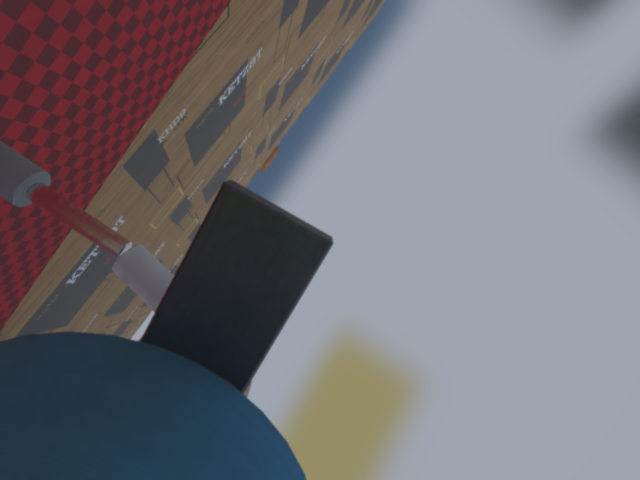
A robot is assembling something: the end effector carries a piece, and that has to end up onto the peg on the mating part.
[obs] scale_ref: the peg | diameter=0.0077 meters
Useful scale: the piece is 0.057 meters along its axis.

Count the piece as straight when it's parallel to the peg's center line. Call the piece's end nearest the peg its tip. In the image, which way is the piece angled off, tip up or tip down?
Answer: Tip up
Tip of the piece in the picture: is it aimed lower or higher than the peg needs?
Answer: higher
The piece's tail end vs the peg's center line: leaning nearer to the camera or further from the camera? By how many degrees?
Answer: Nearer, 8 degrees
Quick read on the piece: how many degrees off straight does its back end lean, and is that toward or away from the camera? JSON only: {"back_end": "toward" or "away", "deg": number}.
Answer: {"back_end": "toward", "deg": 8}
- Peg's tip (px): [125, 251]
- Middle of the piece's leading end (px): [127, 257]
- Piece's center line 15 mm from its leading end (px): [157, 286]
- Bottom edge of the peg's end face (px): [119, 258]
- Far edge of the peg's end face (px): [127, 252]
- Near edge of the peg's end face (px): [123, 249]
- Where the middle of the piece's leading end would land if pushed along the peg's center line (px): [119, 252]
